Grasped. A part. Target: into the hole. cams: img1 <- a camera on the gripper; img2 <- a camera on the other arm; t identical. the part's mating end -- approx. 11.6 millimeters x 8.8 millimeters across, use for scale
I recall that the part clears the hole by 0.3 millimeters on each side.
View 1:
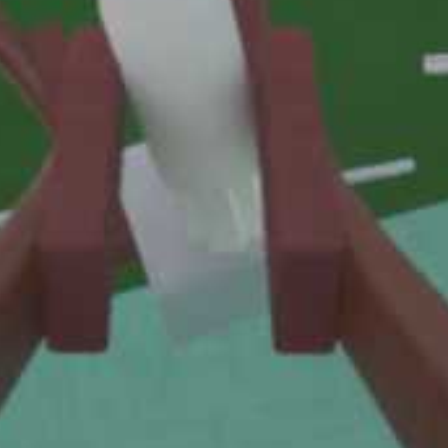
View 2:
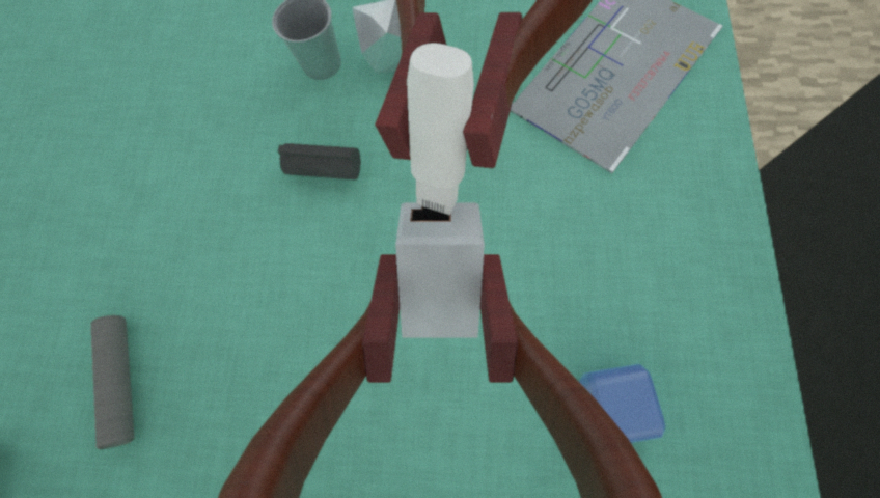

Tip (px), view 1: (229, 221)
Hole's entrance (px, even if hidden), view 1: (233, 200)
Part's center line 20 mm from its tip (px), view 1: (204, 134)
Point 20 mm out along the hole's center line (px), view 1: (230, 156)
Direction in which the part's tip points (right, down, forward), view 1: [0.22, 0.73, 0.65]
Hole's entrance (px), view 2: (430, 215)
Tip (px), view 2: (436, 202)
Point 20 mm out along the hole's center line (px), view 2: (430, 157)
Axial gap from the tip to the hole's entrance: 3 mm
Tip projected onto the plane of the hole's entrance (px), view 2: (436, 209)
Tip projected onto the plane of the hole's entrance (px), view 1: (230, 226)
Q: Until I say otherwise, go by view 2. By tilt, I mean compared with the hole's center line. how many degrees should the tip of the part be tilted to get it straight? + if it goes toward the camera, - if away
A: +22°
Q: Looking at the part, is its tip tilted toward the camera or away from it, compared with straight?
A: away
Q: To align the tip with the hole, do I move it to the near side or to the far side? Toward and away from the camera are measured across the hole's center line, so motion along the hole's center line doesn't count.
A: Near side
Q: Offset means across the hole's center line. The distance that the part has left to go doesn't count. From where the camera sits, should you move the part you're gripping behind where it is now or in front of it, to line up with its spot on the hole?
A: In front
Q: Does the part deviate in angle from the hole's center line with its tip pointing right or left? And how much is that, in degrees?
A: 1° left
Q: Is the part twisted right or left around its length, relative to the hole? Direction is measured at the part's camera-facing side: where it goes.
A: Left
